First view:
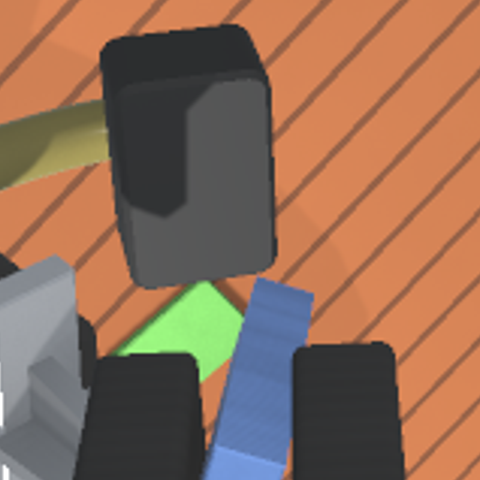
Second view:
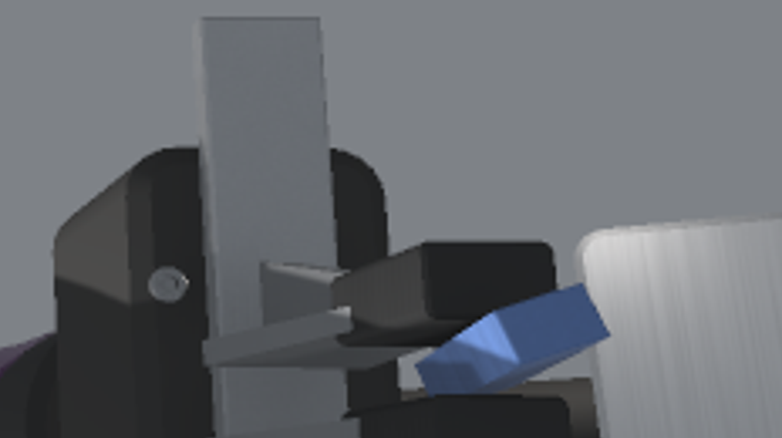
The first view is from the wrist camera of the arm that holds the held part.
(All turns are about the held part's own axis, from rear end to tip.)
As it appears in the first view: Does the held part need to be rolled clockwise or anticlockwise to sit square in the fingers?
anticlockwise
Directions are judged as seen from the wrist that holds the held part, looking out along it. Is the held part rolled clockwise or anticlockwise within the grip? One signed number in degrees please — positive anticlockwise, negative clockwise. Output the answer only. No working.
-20
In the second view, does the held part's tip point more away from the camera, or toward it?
toward
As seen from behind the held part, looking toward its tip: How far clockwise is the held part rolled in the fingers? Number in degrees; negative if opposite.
20
